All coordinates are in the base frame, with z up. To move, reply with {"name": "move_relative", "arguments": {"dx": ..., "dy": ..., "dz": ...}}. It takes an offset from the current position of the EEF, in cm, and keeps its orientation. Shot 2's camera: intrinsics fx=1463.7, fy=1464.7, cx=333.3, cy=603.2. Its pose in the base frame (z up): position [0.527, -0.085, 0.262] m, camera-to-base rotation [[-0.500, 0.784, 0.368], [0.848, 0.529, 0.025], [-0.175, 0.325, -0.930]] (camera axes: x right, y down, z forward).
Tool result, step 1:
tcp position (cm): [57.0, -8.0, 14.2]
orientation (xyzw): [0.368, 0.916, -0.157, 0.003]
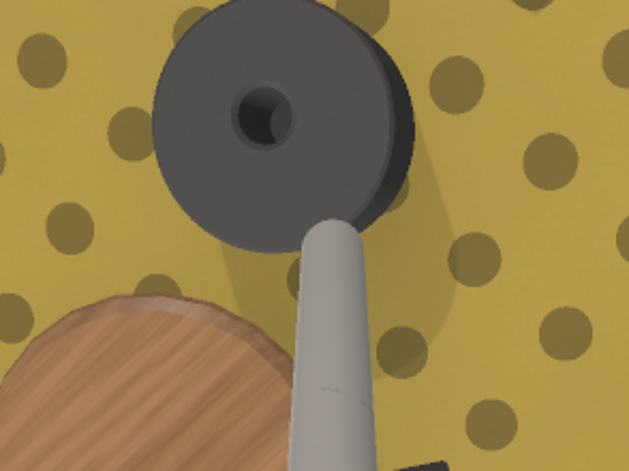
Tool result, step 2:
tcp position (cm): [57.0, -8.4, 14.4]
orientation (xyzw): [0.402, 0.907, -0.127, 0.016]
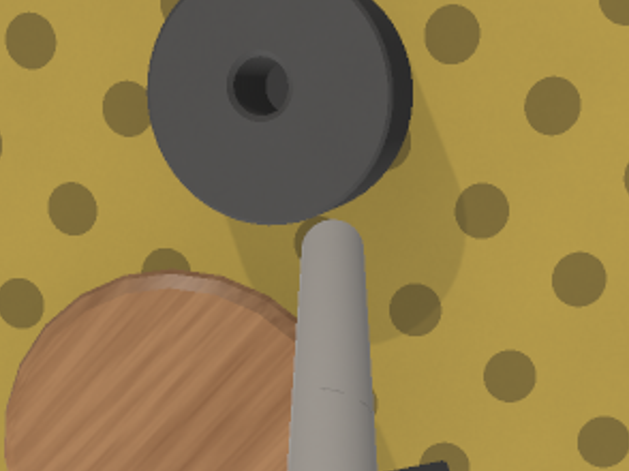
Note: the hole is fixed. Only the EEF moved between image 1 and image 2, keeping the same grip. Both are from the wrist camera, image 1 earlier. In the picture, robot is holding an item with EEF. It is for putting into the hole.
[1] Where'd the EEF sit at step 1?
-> [57.0, -8.0, 14.2]
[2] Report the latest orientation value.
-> [0.402, 0.907, -0.127, 0.016]
